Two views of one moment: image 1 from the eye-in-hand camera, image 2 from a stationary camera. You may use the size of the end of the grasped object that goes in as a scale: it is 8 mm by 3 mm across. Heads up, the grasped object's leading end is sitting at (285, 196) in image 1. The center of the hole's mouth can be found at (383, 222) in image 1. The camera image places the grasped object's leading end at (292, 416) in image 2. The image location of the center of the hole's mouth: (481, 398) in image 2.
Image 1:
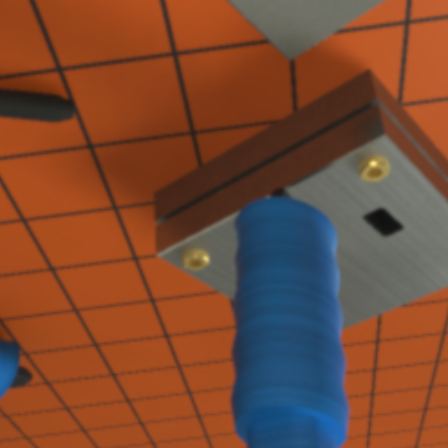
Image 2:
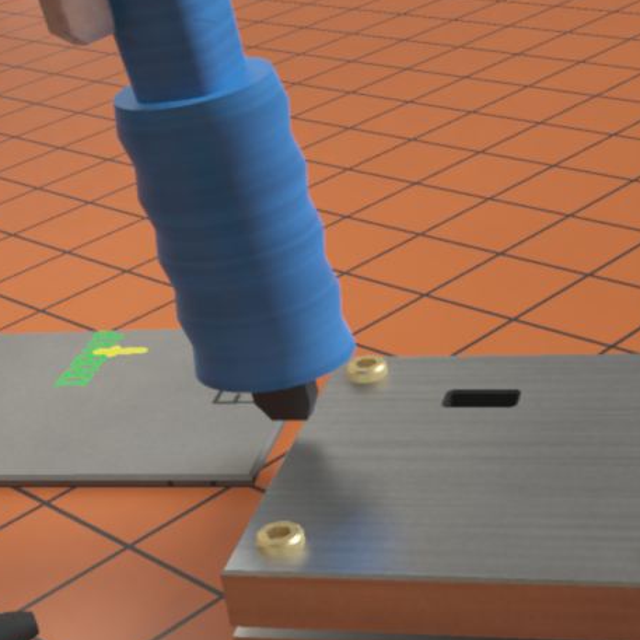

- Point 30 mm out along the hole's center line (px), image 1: (414, 361)
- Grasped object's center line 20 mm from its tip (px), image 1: (287, 289)
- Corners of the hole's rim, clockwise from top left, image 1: (363, 217), (381, 208), (403, 228), (385, 236)
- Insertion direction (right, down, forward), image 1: [-0.10, -0.84, 0.53]
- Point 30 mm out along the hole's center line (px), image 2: (455, 177)
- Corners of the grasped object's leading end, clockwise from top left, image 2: (277, 412), (313, 412), (307, 420), (271, 420)
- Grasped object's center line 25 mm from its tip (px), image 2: (239, 240)
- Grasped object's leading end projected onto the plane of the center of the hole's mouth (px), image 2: (294, 430)
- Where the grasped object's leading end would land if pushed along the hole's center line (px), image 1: (283, 187)

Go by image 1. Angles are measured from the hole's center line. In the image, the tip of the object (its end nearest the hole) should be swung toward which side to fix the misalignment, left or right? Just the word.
left

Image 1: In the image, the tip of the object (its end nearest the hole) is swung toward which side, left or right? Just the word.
right

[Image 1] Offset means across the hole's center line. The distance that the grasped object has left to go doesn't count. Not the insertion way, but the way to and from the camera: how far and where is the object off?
17.0 mm too close to the camera

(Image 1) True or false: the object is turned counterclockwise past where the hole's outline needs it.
False

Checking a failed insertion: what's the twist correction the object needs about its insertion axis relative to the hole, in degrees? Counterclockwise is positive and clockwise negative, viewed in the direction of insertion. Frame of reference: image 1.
8°

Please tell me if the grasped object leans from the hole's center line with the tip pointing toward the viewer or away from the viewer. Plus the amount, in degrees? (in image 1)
Away, 4°

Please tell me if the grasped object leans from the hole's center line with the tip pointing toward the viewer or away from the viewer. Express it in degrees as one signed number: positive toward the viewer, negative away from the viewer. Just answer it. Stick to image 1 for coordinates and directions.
-4
